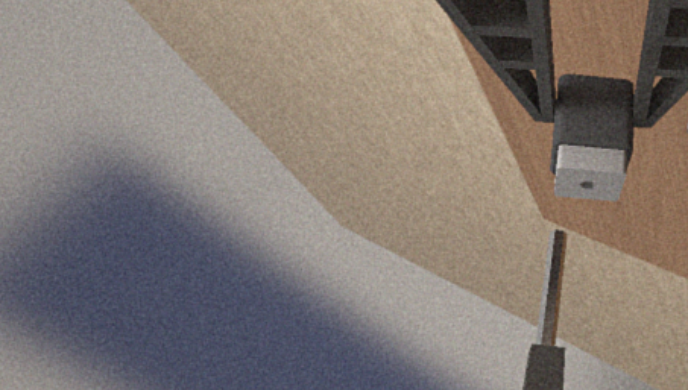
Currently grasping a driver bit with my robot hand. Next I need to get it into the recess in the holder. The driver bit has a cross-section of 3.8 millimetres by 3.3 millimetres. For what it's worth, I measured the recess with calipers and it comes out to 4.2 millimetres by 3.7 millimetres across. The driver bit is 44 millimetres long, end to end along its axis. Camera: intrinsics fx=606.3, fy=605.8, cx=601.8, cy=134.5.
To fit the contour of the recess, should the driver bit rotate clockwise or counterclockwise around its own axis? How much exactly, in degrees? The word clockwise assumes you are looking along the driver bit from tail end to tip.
Can't tell exactly from this view: somewhere between 17° clockwise and 22° counterclockwise. A closer look or another angle would help.
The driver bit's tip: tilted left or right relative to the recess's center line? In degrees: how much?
2° right
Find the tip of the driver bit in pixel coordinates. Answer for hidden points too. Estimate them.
(558, 232)
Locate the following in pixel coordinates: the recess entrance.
(588, 185)
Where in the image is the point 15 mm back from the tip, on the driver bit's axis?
(550, 303)
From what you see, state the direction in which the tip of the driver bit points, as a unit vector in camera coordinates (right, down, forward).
[0.08, -0.86, 0.51]
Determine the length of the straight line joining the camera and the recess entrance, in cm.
13.4 cm
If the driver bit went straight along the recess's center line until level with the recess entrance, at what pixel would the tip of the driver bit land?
(562, 182)
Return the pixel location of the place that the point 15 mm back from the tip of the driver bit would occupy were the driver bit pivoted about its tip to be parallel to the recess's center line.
(553, 303)
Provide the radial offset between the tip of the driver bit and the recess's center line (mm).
6
